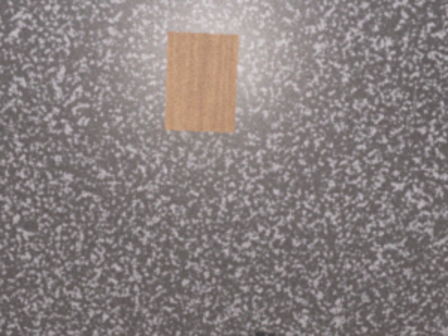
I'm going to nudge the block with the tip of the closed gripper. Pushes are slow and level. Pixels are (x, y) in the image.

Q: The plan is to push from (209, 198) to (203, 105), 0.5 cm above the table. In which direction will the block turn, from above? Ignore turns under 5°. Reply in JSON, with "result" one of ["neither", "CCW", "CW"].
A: {"result": "neither"}
